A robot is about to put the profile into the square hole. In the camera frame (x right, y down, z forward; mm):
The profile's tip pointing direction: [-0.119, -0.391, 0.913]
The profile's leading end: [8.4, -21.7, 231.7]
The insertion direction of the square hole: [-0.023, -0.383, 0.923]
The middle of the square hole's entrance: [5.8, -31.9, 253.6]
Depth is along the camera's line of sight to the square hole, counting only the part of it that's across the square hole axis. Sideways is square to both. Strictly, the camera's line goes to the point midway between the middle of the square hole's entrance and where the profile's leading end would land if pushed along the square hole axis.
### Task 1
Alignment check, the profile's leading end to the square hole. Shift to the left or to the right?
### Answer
left

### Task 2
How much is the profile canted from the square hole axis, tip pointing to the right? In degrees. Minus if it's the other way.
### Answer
-5.3

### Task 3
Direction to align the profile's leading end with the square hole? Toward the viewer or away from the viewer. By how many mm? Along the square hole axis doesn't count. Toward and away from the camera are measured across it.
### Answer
toward, 1.4 mm

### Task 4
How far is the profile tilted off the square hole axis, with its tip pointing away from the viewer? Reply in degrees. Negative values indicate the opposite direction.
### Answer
-1.6
